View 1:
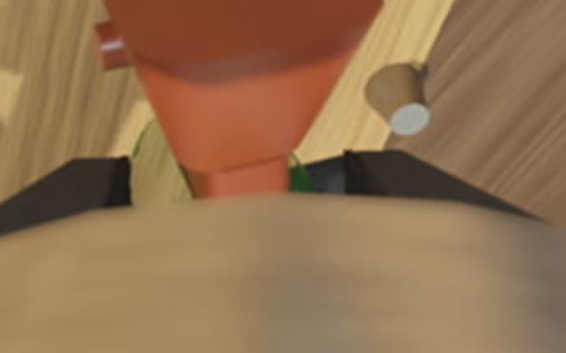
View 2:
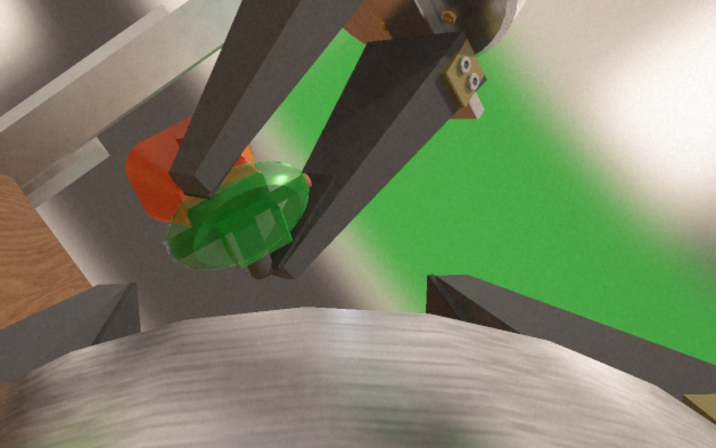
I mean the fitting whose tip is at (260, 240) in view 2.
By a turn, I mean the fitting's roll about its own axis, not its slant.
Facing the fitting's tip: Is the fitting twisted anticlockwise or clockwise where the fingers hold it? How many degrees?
clockwise, 18.0°
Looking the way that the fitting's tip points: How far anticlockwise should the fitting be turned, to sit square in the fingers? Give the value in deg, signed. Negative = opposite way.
-18.0
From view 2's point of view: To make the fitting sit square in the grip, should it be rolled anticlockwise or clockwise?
anticlockwise
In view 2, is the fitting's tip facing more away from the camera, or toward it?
toward
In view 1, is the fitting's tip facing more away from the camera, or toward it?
away
